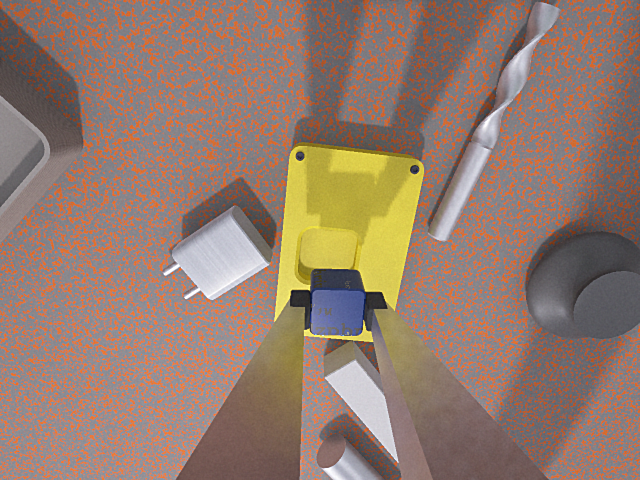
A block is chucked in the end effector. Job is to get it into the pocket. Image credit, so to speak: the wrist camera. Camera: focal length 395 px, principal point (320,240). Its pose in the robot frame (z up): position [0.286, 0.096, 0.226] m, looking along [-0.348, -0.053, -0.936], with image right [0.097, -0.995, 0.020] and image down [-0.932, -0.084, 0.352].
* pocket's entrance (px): (327,258)
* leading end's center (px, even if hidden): (334,290)
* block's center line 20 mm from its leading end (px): (337,310)
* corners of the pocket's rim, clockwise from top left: (302,227), (360,234), (352,286), (296,280)
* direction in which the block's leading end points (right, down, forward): [-0.02, -0.35, 0.94]
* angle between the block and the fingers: 0°
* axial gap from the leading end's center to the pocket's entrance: 29.3 mm
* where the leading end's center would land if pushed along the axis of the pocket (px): (331,266)
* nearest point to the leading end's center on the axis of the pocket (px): (330,280)
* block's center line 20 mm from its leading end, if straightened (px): (337,310)
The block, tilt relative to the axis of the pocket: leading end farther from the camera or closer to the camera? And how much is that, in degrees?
0°
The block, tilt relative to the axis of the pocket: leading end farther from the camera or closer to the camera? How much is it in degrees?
0°
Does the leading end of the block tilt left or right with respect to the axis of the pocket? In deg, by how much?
0°
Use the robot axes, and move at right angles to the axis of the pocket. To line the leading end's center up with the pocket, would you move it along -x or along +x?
+x
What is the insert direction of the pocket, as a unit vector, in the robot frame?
[0.00, 0.00, -1.00]
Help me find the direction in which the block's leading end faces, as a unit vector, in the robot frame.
[0.00, 0.00, -1.00]
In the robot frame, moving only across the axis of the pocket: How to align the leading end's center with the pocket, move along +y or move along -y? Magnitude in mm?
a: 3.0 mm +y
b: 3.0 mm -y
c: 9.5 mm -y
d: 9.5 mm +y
a
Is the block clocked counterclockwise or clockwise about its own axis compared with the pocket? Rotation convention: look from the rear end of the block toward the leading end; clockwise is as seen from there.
counterclockwise
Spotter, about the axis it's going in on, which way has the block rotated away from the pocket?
Counterclockwise
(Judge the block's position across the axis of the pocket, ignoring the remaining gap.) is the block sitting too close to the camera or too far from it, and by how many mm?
too far from the camera, 5.9 mm
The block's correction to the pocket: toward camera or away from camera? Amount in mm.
Toward camera, 5.9 mm.
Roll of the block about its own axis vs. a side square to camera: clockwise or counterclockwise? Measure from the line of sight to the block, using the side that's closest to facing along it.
clockwise
